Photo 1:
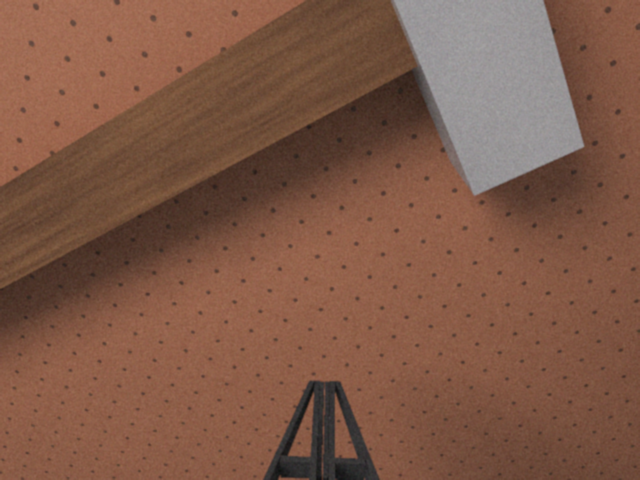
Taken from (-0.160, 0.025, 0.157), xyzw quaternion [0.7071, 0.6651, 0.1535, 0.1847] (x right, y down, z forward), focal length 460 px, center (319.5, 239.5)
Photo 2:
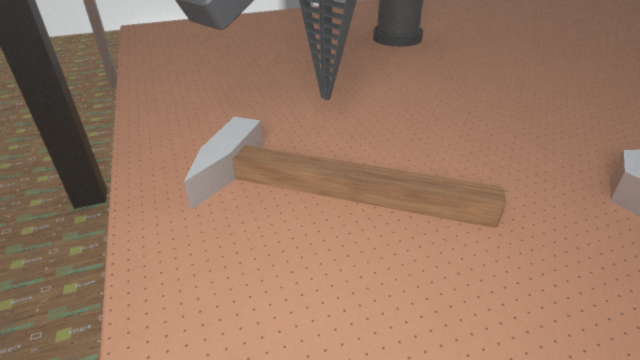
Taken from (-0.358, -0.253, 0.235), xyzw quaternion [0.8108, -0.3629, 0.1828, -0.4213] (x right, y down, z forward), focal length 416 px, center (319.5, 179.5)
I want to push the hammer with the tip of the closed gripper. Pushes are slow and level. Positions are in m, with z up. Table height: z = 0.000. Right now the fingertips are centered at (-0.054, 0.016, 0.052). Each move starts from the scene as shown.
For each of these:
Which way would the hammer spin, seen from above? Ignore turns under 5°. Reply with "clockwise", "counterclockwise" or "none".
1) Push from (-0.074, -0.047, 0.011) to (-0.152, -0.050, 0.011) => clockwise
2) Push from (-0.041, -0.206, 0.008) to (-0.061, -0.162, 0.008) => none
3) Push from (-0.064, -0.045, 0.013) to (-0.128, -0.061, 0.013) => clockwise
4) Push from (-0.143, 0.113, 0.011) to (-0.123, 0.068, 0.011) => clockwise
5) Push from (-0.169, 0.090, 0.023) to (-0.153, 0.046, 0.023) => none
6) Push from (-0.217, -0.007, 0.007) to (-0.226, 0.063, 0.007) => clockwise
